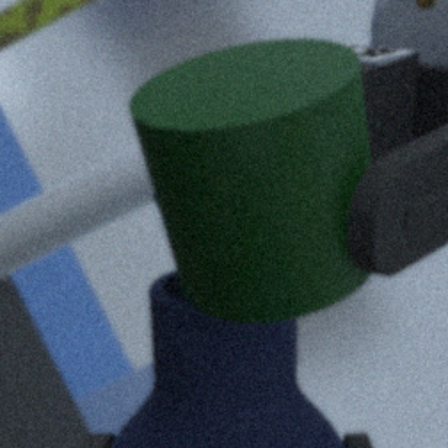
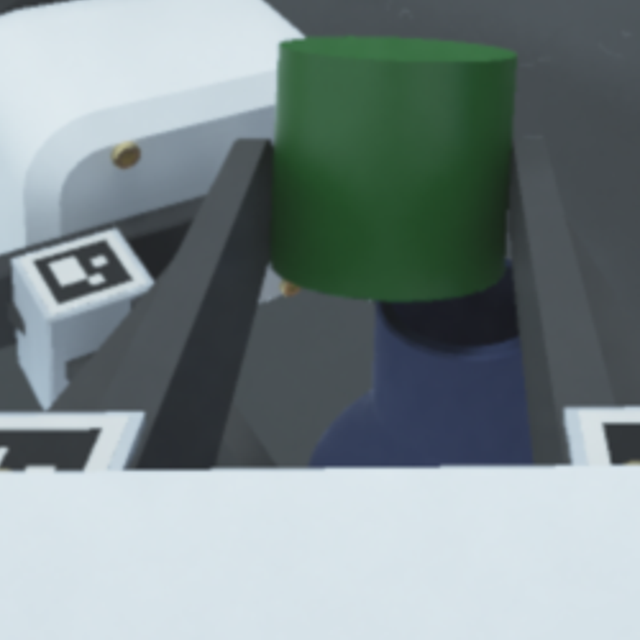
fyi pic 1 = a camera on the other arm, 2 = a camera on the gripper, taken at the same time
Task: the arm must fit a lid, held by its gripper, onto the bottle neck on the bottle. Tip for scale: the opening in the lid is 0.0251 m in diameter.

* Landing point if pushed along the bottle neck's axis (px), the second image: [386, 298]

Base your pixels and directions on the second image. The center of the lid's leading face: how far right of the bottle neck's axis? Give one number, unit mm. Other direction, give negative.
-10

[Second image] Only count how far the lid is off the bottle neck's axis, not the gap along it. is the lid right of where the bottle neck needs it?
no
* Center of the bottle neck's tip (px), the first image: [223, 284]
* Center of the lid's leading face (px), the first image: [279, 263]
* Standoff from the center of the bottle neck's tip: 5 mm

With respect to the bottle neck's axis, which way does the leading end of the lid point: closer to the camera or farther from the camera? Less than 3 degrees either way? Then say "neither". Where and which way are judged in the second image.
Closer

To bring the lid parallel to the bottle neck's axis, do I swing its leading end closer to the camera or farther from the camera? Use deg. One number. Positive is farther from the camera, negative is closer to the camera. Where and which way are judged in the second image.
18

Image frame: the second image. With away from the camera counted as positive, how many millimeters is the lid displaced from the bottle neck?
-1 mm

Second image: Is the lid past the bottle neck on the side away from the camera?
No
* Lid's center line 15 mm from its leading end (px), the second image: [393, 148]
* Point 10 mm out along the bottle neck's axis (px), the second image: [471, 232]
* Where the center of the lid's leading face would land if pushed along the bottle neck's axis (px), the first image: [279, 296]
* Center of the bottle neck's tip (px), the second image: [466, 299]
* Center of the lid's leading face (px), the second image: [388, 265]
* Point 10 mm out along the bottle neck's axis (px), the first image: [222, 221]
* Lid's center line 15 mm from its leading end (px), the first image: [261, 170]

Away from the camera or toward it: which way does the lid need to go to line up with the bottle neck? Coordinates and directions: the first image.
away

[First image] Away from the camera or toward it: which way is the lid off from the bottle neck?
toward
